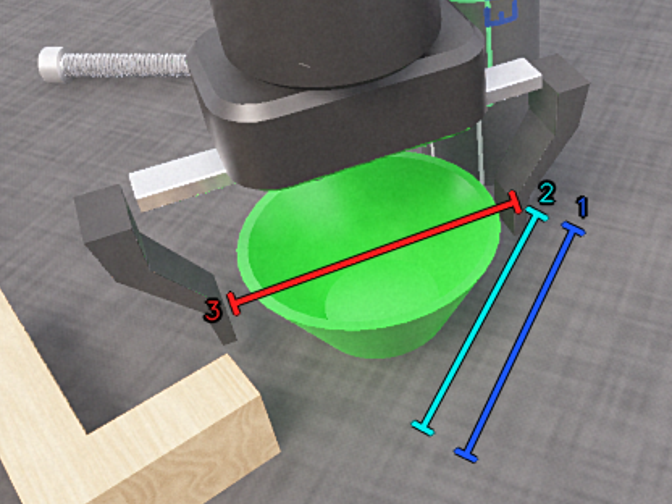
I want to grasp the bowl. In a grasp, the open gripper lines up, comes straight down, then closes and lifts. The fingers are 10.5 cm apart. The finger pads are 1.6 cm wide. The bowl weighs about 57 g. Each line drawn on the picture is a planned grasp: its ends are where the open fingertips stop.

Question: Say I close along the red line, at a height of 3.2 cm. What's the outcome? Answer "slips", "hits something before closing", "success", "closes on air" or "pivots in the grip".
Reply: success
